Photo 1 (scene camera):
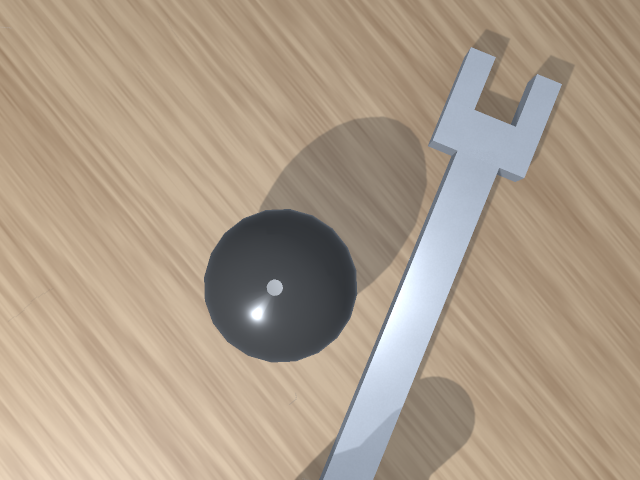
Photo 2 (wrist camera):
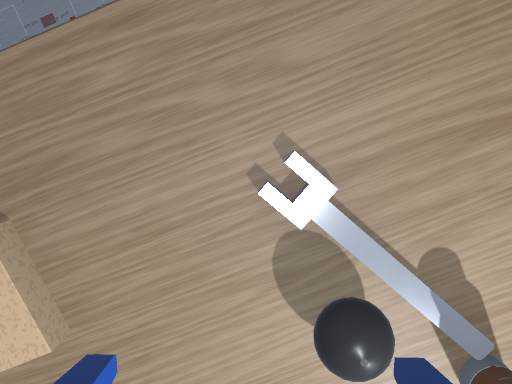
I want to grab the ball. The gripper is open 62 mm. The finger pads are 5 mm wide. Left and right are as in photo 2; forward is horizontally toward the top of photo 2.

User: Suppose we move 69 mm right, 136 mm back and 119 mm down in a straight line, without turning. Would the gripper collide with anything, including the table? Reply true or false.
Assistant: false
